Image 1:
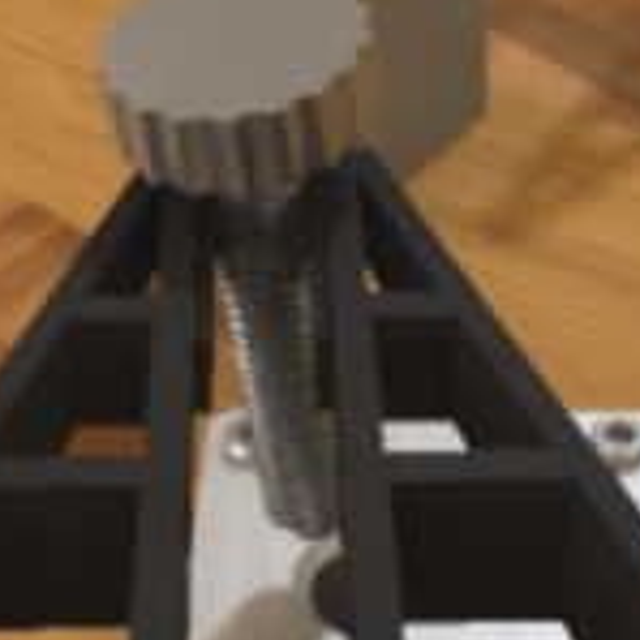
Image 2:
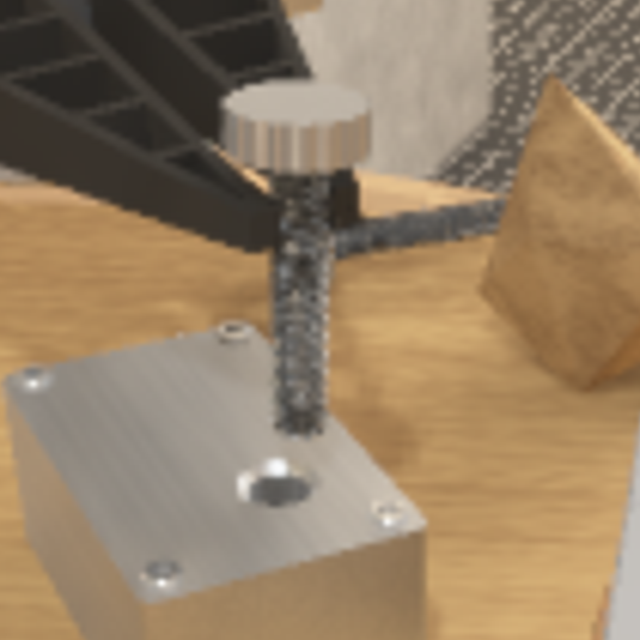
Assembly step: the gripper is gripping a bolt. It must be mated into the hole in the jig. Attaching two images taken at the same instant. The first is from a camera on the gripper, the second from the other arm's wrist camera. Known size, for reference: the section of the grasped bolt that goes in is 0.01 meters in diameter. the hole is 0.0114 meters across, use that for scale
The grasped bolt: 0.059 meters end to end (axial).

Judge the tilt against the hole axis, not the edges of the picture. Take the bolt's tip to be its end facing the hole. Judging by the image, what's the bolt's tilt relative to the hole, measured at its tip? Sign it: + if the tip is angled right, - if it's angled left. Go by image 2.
-3°
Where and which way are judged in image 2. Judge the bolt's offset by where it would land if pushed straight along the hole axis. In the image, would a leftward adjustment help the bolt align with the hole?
Yes
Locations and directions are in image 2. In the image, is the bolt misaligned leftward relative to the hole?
No
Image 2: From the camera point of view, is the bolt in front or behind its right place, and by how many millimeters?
Behind, 1.5 mm
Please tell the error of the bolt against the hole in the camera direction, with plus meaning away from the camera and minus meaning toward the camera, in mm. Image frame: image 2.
+1.5 mm
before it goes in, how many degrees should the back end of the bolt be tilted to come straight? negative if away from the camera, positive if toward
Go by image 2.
+4°
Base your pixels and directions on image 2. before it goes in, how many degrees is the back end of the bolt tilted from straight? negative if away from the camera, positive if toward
-4°
